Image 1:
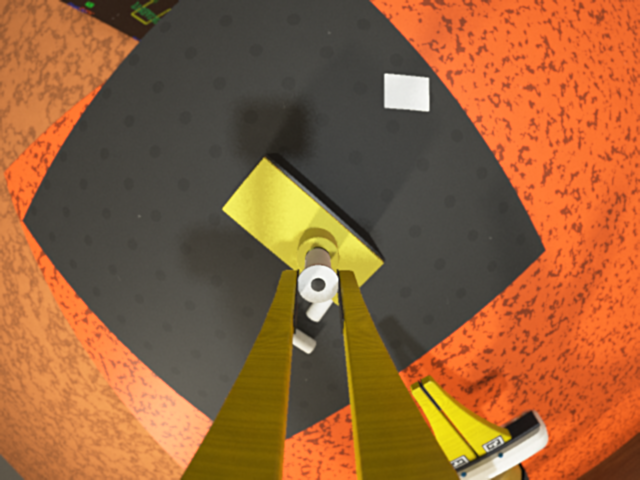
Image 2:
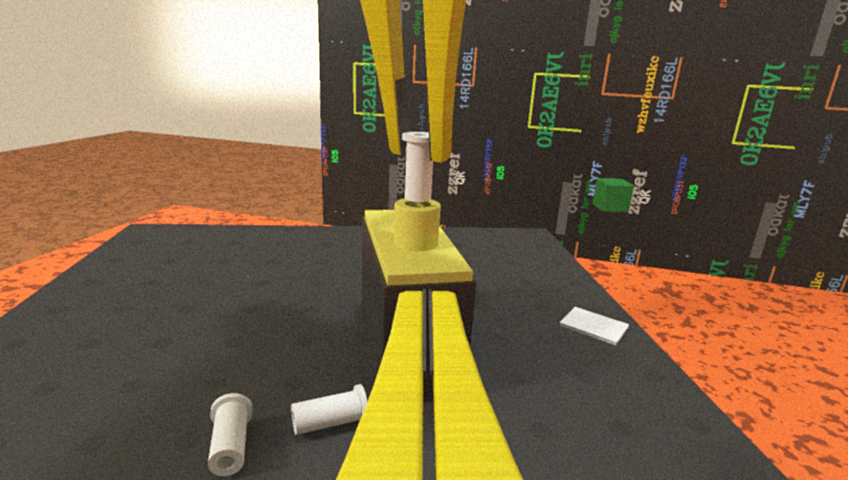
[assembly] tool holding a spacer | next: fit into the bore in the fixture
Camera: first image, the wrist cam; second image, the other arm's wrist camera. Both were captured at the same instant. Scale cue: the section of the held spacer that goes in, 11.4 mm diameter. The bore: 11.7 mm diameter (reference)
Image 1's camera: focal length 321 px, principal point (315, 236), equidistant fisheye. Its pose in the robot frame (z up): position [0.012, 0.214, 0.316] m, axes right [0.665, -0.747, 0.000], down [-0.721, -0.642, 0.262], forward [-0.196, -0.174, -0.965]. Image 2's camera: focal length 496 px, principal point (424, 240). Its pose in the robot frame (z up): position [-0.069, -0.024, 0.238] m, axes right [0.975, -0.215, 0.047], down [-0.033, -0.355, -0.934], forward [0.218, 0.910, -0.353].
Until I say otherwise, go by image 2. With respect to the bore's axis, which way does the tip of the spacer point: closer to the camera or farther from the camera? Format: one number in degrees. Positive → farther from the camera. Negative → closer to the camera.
0
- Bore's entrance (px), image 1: (317, 258)
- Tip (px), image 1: (317, 260)
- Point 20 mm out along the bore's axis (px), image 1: (318, 274)
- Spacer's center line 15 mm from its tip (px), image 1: (317, 272)
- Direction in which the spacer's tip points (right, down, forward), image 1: [0.00, -0.26, 0.97]
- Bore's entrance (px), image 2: (417, 203)
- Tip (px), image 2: (417, 198)
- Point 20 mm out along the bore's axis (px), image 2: (419, 158)
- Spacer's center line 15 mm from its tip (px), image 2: (419, 164)
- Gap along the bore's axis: 3 mm
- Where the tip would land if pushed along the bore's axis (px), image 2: (417, 203)
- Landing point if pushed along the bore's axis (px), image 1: (317, 258)
